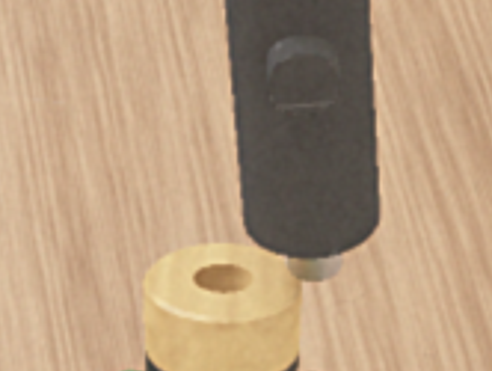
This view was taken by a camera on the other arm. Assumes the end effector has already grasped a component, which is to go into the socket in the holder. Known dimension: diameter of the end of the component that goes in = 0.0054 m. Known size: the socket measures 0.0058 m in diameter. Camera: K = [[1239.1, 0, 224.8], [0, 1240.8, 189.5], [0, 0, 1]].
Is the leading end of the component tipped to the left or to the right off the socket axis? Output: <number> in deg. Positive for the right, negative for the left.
6
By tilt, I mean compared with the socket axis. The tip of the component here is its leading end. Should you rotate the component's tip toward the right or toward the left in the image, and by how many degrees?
Toward the left, 6°
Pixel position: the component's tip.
x=314, y=264
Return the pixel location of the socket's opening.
x=223, y=278
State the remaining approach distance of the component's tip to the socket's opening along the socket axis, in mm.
0.7 mm
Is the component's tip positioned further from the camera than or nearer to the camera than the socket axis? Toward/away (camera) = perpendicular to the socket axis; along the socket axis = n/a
Further
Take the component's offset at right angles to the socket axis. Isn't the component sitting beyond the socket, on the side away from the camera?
Yes
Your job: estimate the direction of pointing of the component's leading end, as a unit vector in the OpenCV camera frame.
[0.10, 0.80, 0.59]
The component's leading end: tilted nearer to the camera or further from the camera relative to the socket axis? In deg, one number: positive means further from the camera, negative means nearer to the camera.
12
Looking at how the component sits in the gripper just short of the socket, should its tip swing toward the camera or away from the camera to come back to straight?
Its tip should swing 12° toward the camera.
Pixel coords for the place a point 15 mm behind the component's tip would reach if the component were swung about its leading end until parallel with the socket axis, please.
x=322, y=118
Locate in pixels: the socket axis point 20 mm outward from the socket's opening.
x=226, y=78
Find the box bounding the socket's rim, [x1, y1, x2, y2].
[193, 263, 253, 293]
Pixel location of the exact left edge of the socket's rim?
x=193, y=277
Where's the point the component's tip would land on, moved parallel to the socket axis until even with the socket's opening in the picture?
x=314, y=271
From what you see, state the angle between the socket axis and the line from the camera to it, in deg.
61°
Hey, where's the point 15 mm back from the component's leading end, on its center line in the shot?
x=306, y=135
